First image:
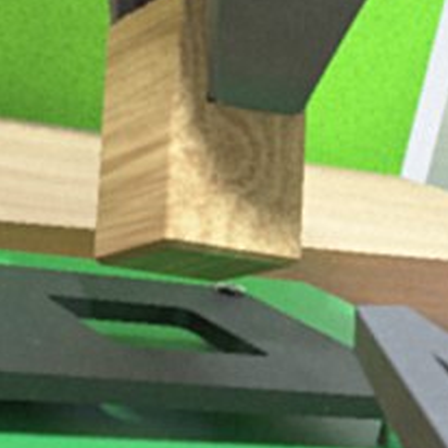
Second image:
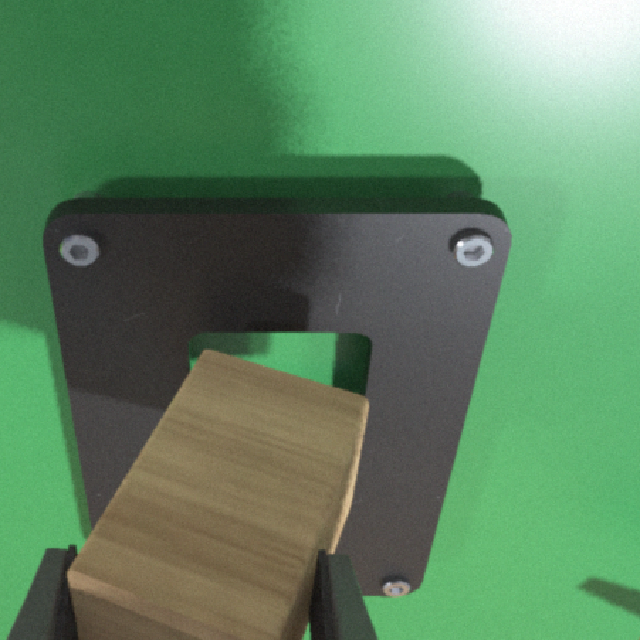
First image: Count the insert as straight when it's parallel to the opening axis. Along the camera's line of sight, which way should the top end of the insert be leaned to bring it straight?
Toward the camera
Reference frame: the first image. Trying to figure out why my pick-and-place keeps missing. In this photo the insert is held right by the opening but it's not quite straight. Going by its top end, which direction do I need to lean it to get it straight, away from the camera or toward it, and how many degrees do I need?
Toward the camera, 20°
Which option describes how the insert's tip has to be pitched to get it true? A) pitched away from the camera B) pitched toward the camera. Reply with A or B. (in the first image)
A
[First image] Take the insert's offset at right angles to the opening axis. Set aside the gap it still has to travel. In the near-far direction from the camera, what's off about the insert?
It's too far from the camera.
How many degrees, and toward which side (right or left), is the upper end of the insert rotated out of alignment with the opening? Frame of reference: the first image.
9° to the left
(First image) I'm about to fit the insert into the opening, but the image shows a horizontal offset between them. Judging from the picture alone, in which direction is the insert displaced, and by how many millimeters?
Right, 4.1 mm.
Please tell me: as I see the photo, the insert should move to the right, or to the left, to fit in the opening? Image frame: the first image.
To the left
